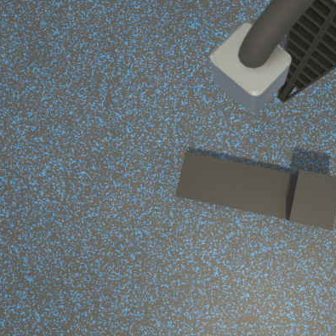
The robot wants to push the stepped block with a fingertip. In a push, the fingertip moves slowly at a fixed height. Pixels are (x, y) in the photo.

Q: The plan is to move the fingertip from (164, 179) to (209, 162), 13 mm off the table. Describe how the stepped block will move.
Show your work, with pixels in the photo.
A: In the photo, it goes mostly right.
The center of mass is at (276, 193).
The push's line passes above the center of mass.
Pushing right, above the center of mass, turns it clockwise.
Answer: It slides, and turns clockwise by about 15° (seen from above).
